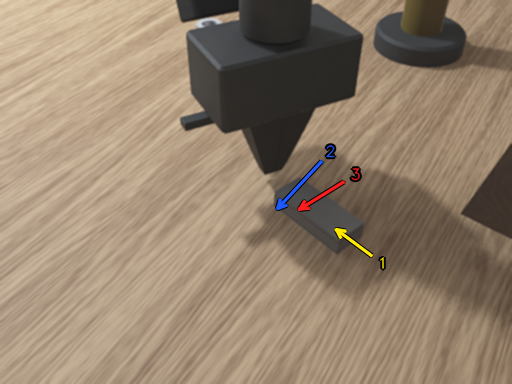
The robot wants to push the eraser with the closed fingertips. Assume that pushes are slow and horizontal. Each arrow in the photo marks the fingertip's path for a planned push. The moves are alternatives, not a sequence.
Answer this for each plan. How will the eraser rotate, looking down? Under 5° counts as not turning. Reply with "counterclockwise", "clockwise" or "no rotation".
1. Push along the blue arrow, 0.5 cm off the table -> counterclockwise
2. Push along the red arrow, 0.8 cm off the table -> counterclockwise
